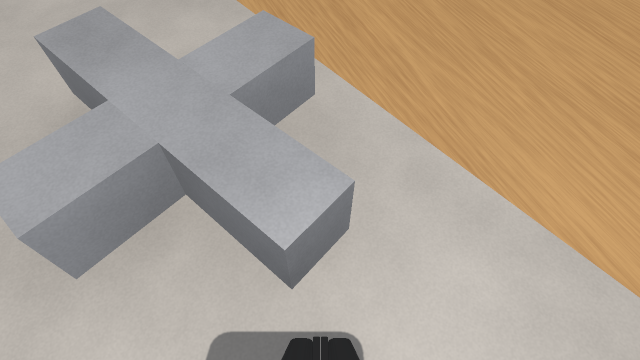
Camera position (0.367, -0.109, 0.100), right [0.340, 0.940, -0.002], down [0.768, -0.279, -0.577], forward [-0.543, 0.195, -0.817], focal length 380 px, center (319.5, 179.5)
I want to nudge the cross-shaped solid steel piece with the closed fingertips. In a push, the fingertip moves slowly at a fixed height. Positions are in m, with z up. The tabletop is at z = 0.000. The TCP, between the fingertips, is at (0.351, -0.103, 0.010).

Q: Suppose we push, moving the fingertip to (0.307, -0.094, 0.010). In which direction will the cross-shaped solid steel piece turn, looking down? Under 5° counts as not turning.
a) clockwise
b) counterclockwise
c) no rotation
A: b

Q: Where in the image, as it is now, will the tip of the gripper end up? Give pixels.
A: (297, 183)

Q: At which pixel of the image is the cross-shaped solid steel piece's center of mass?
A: (182, 127)

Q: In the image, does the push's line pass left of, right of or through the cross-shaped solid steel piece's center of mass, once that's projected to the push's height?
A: Right of it

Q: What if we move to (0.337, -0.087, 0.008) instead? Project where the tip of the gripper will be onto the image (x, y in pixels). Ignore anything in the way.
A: (364, 274)
